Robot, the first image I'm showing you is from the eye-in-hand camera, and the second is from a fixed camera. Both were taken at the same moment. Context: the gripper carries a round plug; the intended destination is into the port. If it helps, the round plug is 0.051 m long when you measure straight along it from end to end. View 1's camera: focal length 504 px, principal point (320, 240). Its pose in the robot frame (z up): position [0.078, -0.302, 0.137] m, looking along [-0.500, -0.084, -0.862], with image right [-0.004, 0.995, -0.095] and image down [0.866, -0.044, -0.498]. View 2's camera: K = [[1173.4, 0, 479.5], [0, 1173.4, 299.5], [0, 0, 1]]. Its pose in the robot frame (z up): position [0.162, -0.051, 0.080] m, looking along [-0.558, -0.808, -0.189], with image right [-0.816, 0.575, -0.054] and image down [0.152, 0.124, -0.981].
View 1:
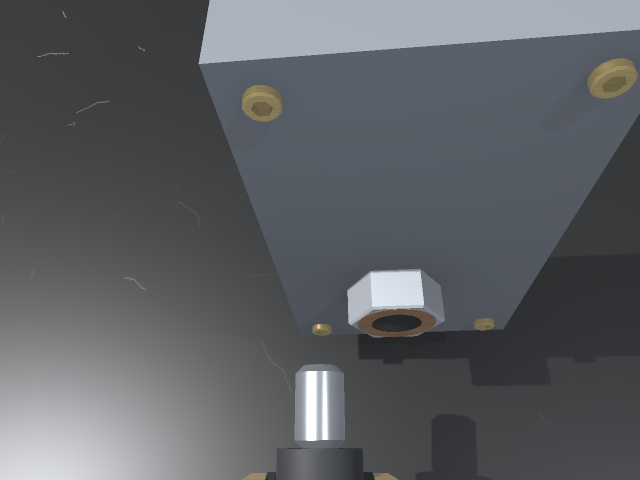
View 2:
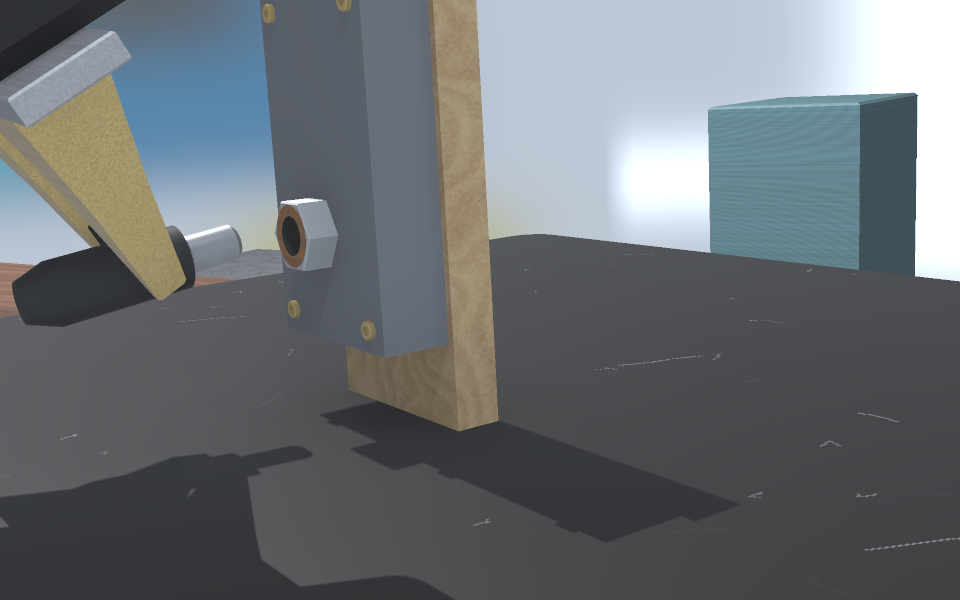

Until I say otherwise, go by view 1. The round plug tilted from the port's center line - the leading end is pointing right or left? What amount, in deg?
0°
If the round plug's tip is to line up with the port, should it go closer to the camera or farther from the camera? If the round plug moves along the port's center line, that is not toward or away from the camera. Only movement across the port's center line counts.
closer
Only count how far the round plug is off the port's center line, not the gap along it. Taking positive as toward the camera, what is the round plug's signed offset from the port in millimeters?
-2 mm
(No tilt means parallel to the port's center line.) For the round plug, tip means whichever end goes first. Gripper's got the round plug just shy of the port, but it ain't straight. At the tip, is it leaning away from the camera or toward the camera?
Toward
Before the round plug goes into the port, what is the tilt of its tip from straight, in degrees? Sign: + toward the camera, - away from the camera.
+8°
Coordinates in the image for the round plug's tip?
(319, 366)
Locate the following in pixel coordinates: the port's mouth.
(396, 323)
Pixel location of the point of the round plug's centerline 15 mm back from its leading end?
(319, 454)
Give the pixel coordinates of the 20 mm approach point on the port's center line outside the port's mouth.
(405, 437)
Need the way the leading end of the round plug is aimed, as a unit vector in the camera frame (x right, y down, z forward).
[0.00, -0.93, 0.37]
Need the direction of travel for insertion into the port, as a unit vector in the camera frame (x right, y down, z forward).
[0.00, -0.87, 0.50]
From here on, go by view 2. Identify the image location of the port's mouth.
(291, 236)
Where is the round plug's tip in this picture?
(236, 240)
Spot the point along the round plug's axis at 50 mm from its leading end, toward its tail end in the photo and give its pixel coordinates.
(24, 302)
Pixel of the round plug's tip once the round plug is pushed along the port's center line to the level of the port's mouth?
(264, 237)
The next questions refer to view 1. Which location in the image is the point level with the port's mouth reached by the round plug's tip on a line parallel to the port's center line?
(319, 328)
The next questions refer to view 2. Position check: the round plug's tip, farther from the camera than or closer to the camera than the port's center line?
farther
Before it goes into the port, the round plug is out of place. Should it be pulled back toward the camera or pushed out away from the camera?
Pulled back
